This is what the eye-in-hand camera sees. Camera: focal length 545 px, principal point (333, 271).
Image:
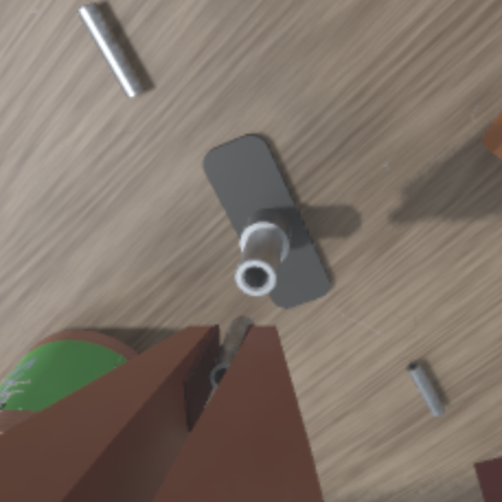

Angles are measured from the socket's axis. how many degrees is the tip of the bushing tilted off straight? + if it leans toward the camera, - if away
-11°

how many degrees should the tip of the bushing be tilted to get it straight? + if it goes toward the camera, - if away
+11°
